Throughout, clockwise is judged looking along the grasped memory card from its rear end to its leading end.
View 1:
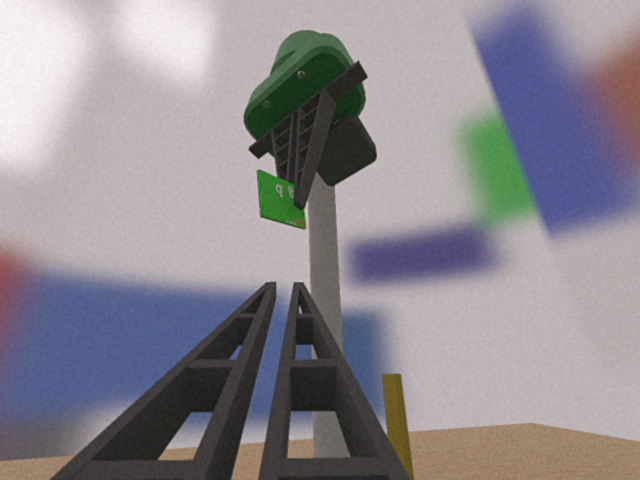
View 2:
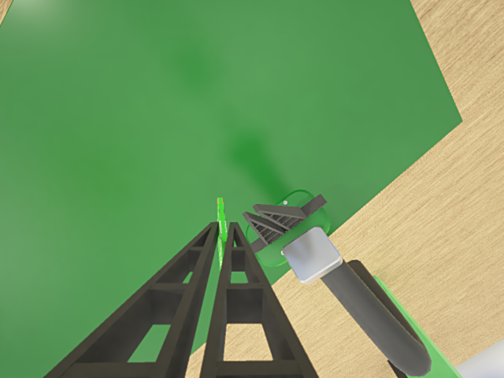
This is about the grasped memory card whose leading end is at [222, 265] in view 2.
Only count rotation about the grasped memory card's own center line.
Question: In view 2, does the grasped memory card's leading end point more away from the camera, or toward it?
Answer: Away
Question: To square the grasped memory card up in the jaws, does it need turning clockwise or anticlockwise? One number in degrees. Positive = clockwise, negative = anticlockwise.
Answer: 9
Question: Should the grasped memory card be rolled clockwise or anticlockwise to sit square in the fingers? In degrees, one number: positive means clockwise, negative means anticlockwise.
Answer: 9
